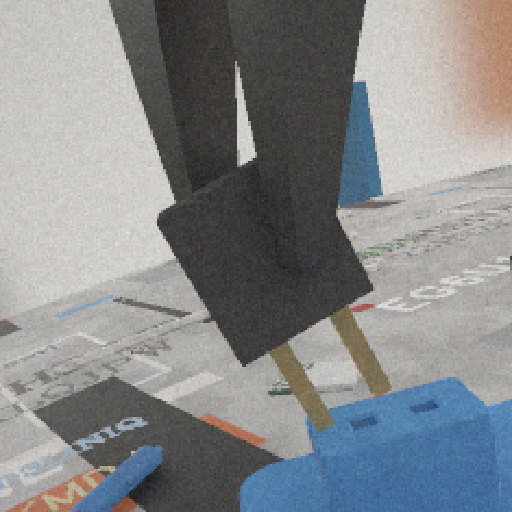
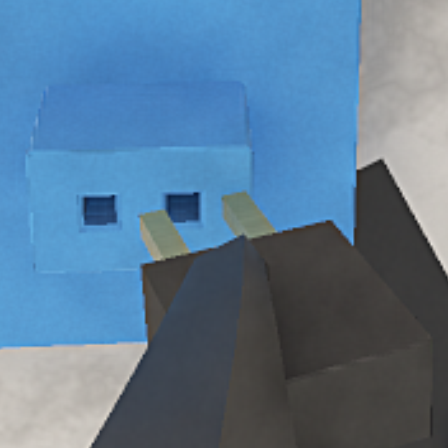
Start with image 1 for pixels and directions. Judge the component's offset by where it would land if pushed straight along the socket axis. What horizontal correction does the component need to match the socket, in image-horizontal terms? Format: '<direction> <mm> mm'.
right 7.1 mm

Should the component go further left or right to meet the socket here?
right

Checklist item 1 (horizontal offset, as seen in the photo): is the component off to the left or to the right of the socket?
Left

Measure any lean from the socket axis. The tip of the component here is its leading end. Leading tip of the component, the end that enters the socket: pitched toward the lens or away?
Away

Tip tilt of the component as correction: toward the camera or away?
As correction, the tip should be tilted 3° toward the camera.

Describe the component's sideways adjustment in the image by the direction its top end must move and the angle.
Right, 17°

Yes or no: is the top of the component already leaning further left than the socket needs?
yes

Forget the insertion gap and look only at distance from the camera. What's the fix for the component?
Move it away from the camera.

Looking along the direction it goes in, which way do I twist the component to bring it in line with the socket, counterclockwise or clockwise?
Twist it 2° clockwise.

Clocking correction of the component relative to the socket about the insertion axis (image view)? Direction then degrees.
CW 2 deg

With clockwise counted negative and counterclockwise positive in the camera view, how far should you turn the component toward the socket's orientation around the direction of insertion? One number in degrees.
-2°

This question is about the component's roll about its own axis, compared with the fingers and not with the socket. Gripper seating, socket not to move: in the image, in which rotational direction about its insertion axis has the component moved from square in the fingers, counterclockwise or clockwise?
Clockwise

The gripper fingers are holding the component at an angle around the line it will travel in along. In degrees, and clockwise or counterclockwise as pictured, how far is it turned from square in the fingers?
28 degrees, clockwise

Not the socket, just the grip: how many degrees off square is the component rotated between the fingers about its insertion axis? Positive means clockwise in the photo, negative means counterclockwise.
28°
